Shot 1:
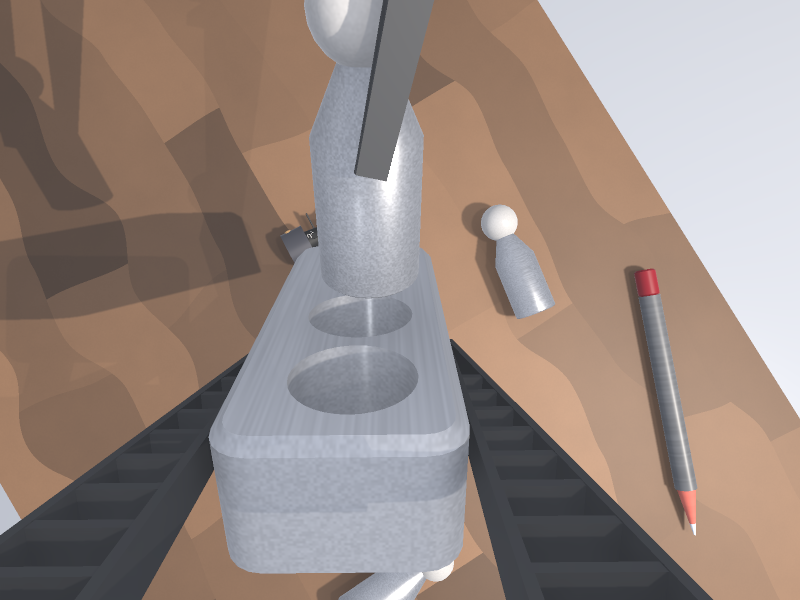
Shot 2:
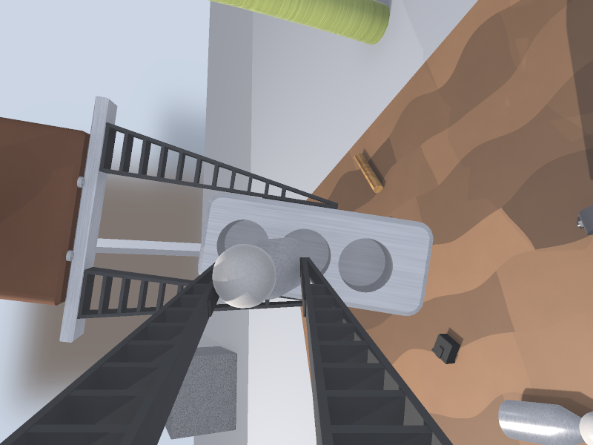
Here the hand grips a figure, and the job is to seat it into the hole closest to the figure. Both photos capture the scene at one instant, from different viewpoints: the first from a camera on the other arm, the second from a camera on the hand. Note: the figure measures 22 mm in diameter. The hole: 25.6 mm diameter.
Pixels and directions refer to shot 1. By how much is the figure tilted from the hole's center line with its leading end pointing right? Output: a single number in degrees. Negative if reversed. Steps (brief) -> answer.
Leading end at (370, 271)
50 mm back along its center line: (363, 25)
If it were straight, that would be at (363, 23)
The difference has a component of 0.7 px left
At about 5.53 px/mm, that's 0.7 / 5.53 = 0.1 mm
Its tail end leans asin(0.1 / 50) = 0° that way
Answer: 0
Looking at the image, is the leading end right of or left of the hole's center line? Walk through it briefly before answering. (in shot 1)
Leading end at (370, 271), hole at (360, 313)
Gap along the axis ≈ 13.3 mm
Pushed straight in, it lands at (371, 324)
Its miss has a component of 10.5 px right
Scale that way ≈ 4.14 px/mm
Offset = 10.5 / 4.14 = 2.5 mm
Answer: Right
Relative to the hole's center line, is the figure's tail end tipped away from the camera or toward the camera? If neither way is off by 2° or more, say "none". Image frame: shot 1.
Toward
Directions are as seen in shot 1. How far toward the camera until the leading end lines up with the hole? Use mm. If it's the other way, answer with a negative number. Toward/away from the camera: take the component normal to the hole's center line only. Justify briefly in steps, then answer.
Leading end at (370, 271), hole at (360, 313)
Gap along the axis ≈ 13.3 mm
Pushed straight in, it lands at (371, 324)
Its miss has a component of 11.1 px toward the camera
Scale that way ≈ 1.75 px/mm
Offset = 11.1 / 1.75 = 6.3 mm
Answer: -6.3
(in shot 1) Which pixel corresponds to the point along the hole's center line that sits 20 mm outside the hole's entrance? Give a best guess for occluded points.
(357, 235)
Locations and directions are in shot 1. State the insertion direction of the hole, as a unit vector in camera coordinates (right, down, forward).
[0.01, 0.92, 0.39]
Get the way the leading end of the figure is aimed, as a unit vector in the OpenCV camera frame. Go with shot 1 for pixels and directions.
[0.00, 0.82, 0.58]
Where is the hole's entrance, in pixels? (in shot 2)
(303, 255)
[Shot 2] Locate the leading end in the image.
(288, 262)
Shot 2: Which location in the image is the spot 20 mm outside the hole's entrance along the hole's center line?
(303, 259)
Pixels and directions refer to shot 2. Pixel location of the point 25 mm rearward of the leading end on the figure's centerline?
(271, 267)
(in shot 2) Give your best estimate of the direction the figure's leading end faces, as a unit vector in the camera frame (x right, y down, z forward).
[0.26, 0.03, 0.97]
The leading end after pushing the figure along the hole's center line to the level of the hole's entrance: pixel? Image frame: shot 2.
(290, 259)
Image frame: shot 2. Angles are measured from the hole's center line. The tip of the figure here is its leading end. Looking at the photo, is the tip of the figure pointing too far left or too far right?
It's pointing too far right.
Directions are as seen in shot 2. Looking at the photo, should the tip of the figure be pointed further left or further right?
It should be pointed further left.
